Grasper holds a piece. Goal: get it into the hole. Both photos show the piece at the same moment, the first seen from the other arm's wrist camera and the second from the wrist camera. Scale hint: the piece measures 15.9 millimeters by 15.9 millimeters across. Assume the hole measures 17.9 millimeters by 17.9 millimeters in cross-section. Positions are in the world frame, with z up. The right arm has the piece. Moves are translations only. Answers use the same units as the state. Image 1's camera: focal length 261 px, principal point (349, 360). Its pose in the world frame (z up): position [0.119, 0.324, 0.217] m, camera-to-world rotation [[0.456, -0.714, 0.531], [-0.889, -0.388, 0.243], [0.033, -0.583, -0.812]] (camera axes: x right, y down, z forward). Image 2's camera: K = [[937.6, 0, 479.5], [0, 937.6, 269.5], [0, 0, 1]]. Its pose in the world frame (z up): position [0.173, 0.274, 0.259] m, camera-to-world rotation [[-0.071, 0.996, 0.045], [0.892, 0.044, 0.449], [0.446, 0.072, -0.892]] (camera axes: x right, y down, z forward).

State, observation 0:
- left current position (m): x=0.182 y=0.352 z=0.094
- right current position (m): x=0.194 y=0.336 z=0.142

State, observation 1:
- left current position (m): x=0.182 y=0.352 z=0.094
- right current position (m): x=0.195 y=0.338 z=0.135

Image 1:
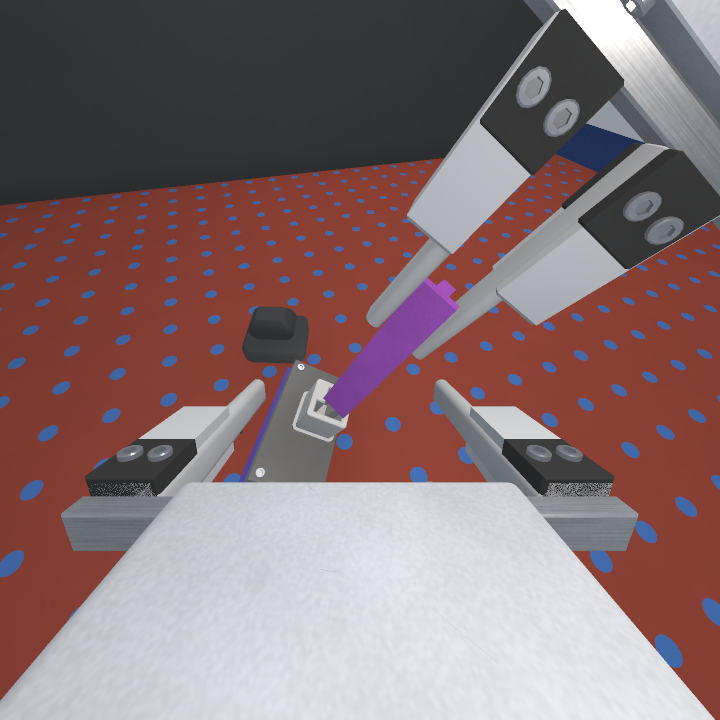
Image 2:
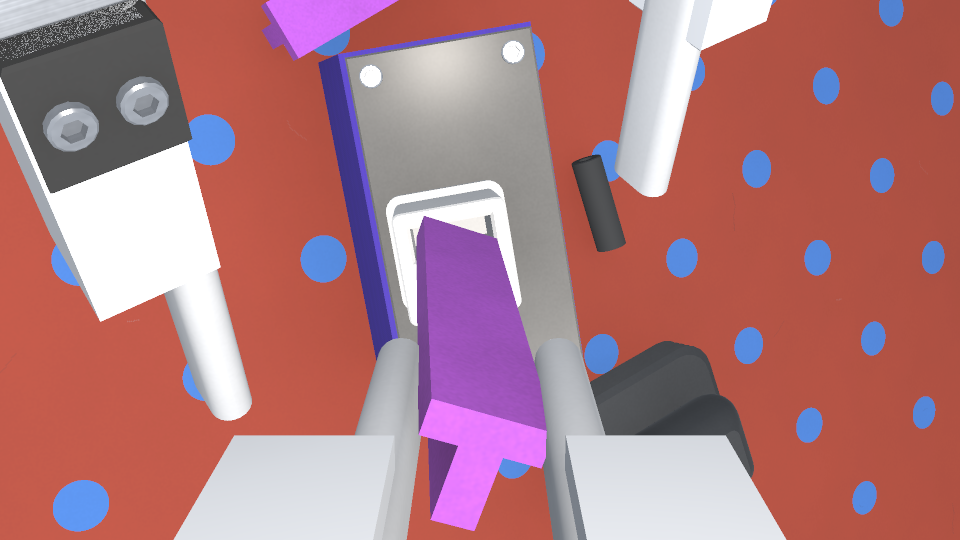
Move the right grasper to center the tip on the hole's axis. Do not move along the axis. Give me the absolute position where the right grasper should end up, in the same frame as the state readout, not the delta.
x=0.196 y=0.340 z=0.136
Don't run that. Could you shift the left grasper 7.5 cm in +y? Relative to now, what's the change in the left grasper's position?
x=0.000 y=0.075 z=0.000
